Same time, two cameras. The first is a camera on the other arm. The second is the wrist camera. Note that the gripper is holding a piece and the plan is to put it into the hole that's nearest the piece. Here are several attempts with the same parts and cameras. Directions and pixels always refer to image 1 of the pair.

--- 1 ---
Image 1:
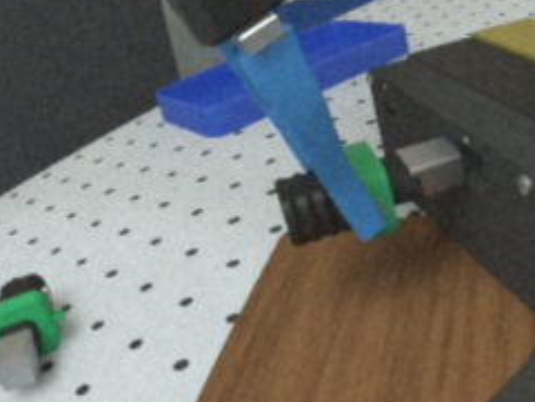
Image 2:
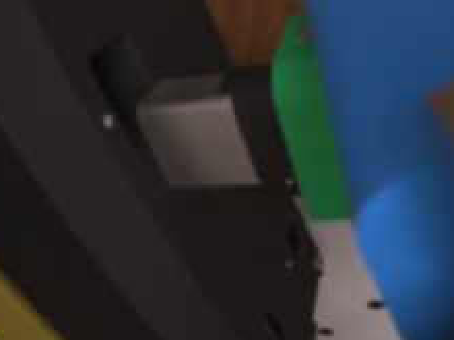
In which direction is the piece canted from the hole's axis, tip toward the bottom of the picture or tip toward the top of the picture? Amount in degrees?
3 degrees down
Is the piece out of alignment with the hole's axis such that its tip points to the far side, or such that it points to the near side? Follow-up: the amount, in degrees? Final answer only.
5 degrees to the near side
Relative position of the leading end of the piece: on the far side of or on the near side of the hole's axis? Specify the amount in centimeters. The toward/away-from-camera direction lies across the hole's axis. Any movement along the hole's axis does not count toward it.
1.13 cm to the far side
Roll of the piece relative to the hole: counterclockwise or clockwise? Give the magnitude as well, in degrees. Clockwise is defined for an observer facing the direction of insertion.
0 degrees
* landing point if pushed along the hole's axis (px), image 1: [457, 160]

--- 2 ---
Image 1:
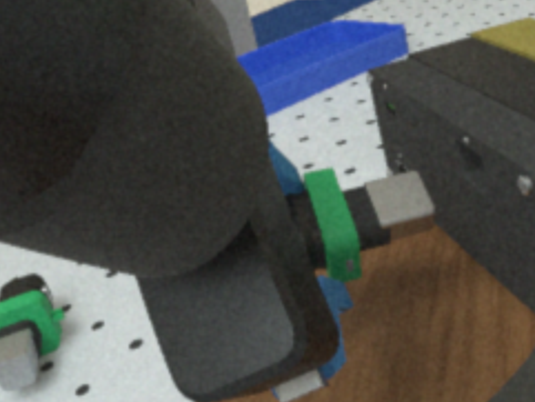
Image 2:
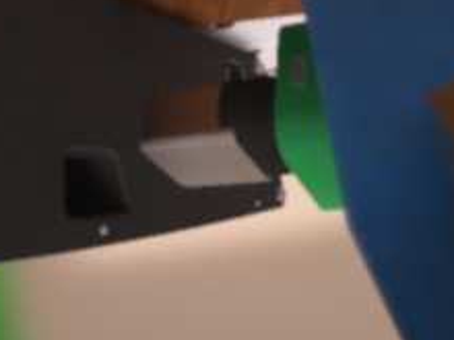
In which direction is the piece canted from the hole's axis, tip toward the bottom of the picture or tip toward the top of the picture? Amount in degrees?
6 degrees down
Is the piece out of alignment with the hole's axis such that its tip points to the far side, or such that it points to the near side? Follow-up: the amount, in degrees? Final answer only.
2 degrees to the near side
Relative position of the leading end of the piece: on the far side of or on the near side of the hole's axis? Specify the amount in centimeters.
0.28 cm to the far side
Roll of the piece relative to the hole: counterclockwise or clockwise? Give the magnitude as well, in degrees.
24 degrees clockwise
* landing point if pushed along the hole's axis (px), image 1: [474, 183]

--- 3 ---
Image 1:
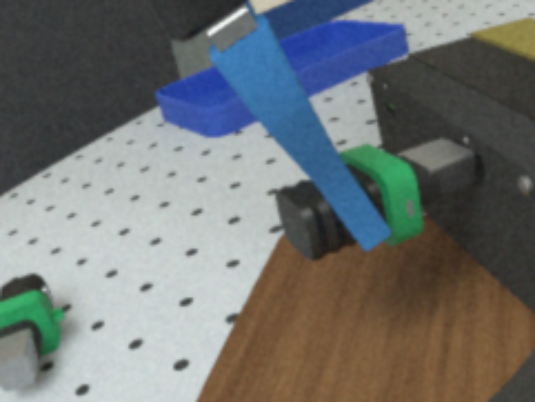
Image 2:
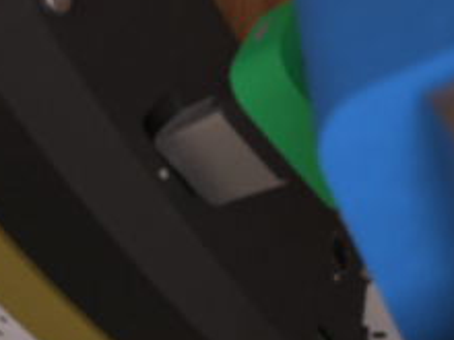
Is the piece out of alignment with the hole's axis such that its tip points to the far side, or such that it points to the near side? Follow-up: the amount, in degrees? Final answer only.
11 degrees to the far side
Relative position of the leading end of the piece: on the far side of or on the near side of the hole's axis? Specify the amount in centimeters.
0.19 cm to the far side
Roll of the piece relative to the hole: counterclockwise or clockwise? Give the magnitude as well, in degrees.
0 degrees
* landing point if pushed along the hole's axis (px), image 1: [466, 159]
